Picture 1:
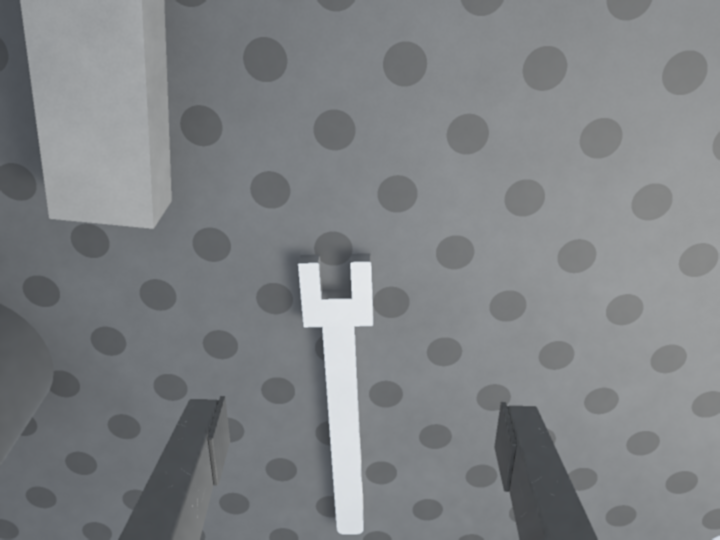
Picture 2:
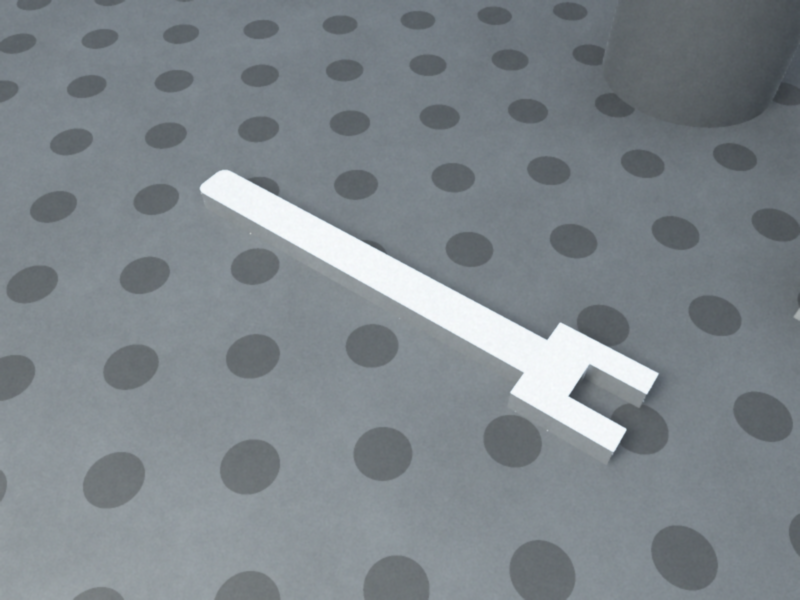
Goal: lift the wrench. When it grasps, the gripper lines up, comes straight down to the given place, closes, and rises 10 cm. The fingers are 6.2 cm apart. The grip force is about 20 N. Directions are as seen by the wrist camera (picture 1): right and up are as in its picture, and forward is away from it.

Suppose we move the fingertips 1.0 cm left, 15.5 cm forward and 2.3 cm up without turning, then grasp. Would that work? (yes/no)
yes

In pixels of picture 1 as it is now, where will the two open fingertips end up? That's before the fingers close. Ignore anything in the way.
(272, 294) and (407, 297)

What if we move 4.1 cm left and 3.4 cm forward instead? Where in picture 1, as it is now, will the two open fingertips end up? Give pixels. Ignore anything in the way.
(105, 392) and (326, 397)

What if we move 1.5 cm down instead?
(228, 484) and (497, 489)

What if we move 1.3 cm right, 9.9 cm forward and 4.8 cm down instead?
(313, 488) and (478, 492)

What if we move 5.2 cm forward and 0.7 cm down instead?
(260, 403) and (463, 407)

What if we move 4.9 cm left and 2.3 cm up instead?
(17, 319) and (285, 325)

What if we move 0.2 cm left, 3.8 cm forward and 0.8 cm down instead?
(246, 417) and (462, 422)

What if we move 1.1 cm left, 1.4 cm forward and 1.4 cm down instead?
(194, 461) and (440, 466)

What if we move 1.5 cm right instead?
(294, 418) and (563, 424)
